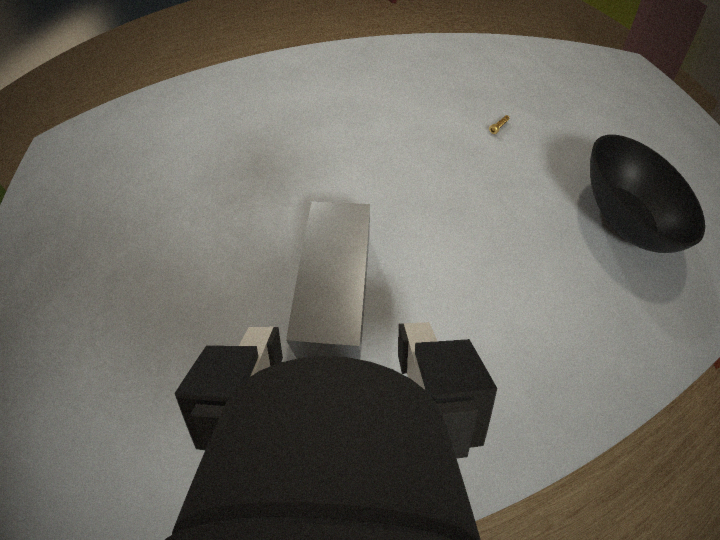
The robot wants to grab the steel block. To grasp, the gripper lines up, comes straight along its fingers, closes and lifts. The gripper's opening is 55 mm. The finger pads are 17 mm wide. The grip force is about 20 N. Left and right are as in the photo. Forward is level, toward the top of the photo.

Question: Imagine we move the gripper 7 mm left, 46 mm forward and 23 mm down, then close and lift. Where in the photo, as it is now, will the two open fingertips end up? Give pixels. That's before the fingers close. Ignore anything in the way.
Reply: [284, 282] and [378, 279]

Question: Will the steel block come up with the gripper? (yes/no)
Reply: yes
